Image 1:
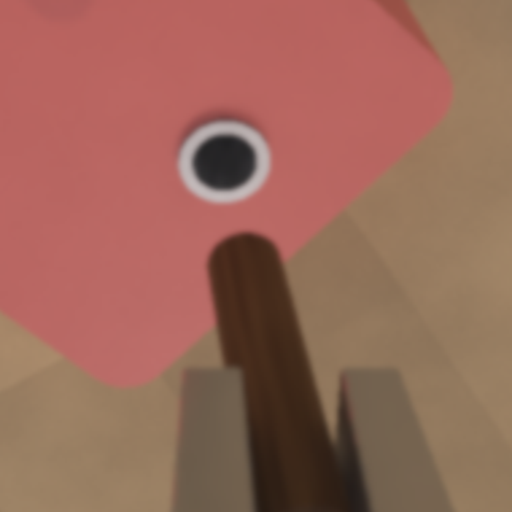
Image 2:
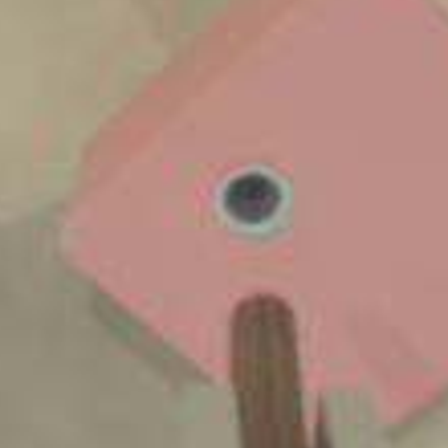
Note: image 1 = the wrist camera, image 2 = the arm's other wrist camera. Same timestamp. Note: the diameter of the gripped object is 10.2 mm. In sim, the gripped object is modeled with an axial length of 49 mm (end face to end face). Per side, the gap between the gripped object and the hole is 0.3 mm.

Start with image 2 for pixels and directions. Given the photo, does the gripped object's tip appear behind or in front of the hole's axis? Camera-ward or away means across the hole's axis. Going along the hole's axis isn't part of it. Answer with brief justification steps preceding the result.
Image 2: tip at (262, 320), hole at (252, 199)
Image 1: tip at (244, 264), hole at (224, 162)
Let g be the gap along the axis, d the offset away from image 2's camera, and s the offset to the right in image 2
s ≈ -0.6 mm
In image 2 it looks 19.3 mm out along the axis: 0.46 g + 0.89 d = 19.3
In image 1 it looks 13.9 mm out along the axis: 0.48 g - 0.88 d + 0.02 s = 13.9
Solving: g = 35.3 mm, d = 3.4 mm
Answer: behind
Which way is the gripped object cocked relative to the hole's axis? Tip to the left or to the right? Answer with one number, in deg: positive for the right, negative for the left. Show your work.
Tip at (262, 320)
20 mm back along its center line: (267, 400)
If it were straight, that would be at (271, 401)
The difference has a component of 4.8 px to the left
At about 7.12 px/mm, that's 4.8 / 7.12 = 0.7 mm
Its rear end leans asin(0.7 / 20) = 2° that way, so its tip points to the right
Answer: 2
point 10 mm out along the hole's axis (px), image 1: (229, 193)
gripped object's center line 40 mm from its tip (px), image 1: (291, 475)
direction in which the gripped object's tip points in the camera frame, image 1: [-0.06, -0.43, 0.90]
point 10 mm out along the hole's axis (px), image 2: (255, 224)
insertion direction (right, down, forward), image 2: [0.02, -0.43, 0.90]
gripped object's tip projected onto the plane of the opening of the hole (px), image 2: (250, 215)
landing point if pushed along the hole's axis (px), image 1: (225, 144)
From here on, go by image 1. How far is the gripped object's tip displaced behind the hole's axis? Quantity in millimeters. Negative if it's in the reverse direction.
-3.4
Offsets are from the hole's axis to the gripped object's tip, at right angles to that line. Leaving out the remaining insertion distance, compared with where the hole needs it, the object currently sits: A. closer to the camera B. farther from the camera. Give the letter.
A
